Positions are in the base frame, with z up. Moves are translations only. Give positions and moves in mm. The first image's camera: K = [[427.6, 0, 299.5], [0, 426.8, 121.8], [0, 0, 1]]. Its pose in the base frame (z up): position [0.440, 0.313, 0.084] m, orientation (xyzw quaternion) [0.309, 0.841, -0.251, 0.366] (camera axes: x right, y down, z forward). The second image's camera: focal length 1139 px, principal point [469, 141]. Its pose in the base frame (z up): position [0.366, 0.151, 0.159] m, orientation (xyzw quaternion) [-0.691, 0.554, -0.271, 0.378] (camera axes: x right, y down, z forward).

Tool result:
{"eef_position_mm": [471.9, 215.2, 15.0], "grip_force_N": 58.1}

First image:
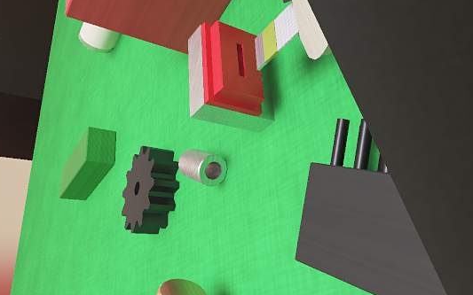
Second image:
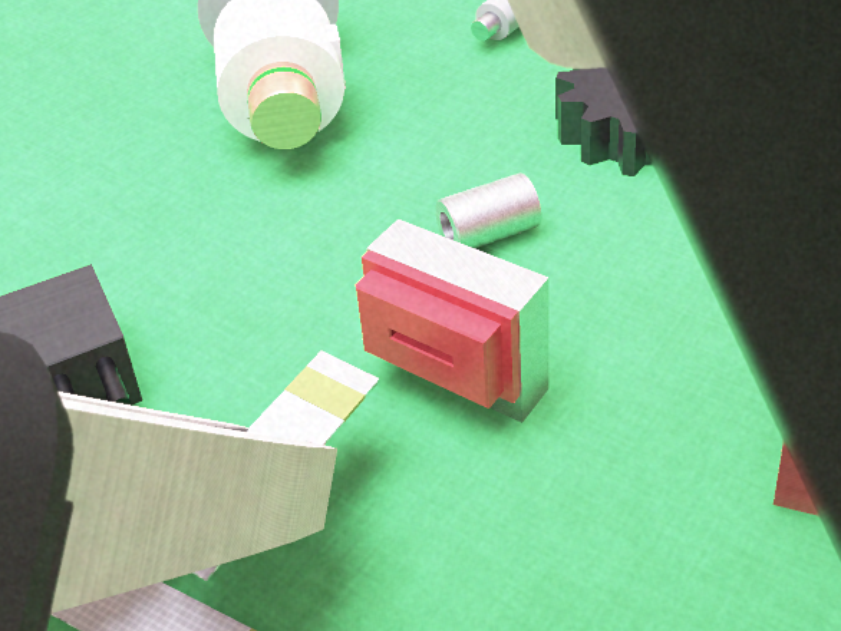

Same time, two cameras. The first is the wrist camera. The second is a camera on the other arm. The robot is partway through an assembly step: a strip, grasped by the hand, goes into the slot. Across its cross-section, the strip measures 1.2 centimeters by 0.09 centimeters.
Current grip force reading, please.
58.1 N
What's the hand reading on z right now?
15.0
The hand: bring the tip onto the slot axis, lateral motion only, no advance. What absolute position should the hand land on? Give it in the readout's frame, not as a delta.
[469.8, 209.1, 13.0]
